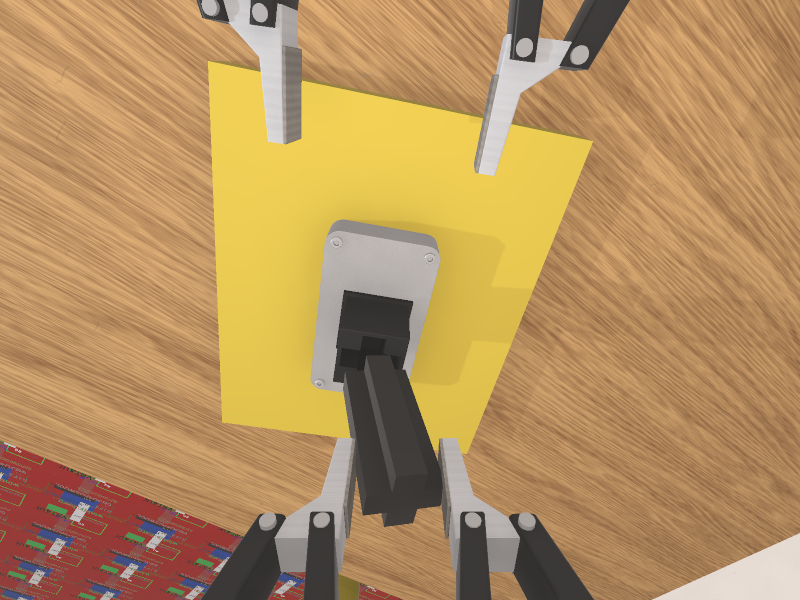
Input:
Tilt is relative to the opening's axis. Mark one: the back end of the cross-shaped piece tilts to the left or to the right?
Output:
right
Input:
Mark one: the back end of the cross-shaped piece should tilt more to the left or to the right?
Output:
left
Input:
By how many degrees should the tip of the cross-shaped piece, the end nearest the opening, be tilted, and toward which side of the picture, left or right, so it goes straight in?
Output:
13° to the right
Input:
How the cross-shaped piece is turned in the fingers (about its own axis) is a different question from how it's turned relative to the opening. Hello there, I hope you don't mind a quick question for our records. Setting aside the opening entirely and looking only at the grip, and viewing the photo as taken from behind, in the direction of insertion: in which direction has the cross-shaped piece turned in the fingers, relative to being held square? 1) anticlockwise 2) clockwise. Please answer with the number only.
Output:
2
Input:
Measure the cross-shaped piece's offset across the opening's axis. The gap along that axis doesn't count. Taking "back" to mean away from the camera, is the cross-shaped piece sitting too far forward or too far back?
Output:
too far back
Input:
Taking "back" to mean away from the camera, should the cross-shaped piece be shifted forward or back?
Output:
forward
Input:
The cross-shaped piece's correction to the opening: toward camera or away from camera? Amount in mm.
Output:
Toward camera, 3.3 mm.
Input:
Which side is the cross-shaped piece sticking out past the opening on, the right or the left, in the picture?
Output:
right
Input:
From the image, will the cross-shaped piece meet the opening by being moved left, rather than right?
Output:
Yes
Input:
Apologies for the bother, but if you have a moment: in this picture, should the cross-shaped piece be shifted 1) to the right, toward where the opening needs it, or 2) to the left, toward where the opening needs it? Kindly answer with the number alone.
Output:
2
